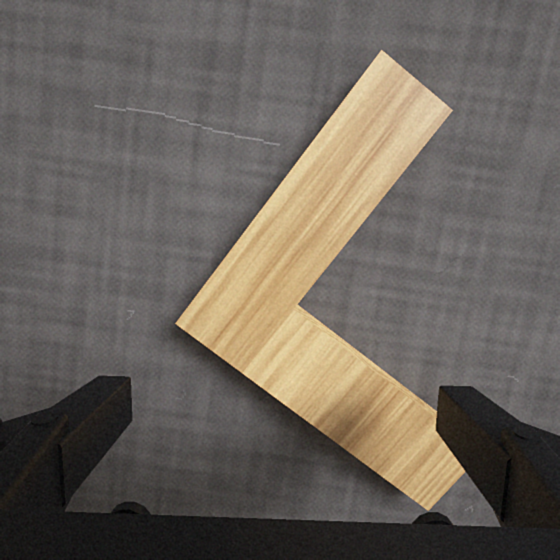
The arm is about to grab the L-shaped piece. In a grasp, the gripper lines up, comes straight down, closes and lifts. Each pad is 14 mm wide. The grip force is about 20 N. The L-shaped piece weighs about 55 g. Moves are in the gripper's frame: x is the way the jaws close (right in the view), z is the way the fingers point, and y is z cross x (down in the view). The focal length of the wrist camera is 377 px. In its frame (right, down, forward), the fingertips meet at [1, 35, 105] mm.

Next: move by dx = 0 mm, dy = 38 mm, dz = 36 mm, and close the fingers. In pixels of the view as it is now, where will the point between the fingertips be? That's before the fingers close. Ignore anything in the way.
[282, 453]

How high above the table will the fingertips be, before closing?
11 mm

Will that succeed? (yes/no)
no

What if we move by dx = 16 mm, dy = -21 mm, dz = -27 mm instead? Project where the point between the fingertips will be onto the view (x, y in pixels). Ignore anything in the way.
[365, 371]

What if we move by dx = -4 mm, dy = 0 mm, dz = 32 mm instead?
[273, 361]

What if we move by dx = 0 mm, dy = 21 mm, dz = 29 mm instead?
[282, 421]

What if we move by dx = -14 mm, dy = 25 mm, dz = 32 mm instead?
[245, 424]

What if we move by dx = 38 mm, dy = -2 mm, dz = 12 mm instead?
[407, 381]

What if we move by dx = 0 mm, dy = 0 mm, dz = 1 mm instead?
[283, 401]

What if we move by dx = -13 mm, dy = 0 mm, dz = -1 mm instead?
[236, 403]

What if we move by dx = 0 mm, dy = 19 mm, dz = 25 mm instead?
[282, 420]
